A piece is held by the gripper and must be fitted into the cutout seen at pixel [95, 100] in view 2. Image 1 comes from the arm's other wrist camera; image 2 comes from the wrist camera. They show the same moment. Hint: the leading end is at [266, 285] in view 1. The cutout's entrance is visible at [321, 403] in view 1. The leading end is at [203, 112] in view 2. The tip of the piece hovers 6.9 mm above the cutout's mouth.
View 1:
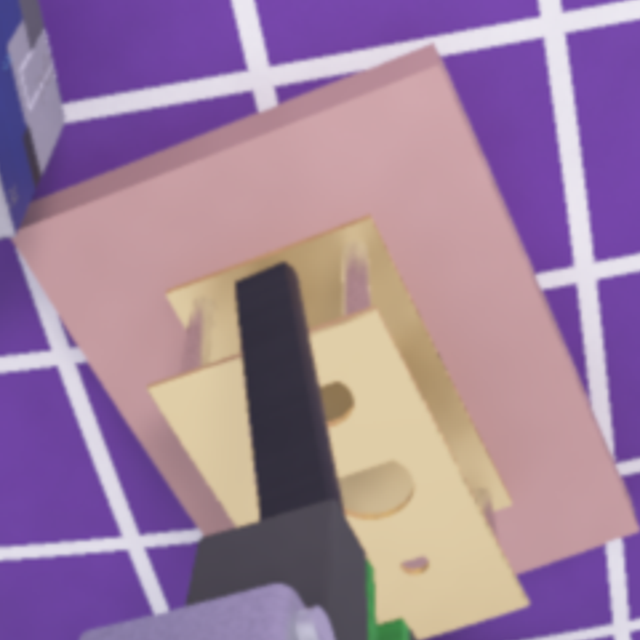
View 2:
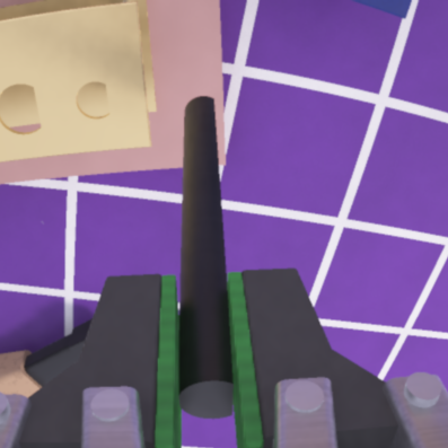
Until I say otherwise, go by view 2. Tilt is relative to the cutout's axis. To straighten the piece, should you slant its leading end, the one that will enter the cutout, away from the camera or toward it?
away
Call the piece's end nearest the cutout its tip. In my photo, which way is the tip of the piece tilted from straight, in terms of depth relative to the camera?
Toward the camera
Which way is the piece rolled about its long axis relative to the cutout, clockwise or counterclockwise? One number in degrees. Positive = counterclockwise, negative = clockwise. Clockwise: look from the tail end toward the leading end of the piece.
-1
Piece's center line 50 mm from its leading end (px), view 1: [298, 489]
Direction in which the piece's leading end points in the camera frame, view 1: [-0.11, -0.31, 0.94]
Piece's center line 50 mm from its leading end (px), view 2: [207, 230]
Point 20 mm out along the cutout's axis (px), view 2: [84, 126]
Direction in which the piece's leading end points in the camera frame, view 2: [-0.01, -0.73, 0.68]
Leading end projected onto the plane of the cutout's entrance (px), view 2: [202, 104]
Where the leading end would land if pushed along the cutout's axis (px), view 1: [268, 262]
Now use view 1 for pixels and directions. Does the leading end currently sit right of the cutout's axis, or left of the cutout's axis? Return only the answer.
Left
